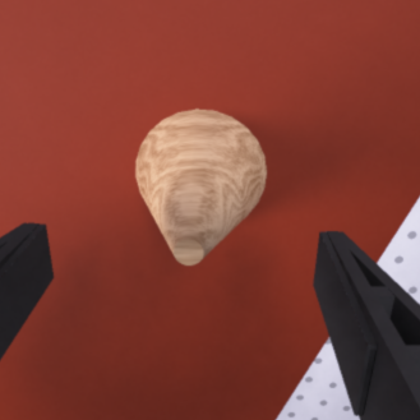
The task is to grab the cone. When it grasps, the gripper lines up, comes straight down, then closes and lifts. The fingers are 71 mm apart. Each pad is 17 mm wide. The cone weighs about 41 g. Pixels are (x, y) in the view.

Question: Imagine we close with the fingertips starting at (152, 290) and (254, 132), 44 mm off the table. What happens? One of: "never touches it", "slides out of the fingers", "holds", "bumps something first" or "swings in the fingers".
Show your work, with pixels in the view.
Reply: Way in: clear.
The fingers overlap it by 22 mm from their tips.
Width at the pads: 24 mm
Once gripped, the pads press on it about 20° from head-on.
Weight: about 41 g
Center of mass: (198, 191), 1 mm horizontally from the middle of where it's gripped
The pads can hold that.
Answer: holds
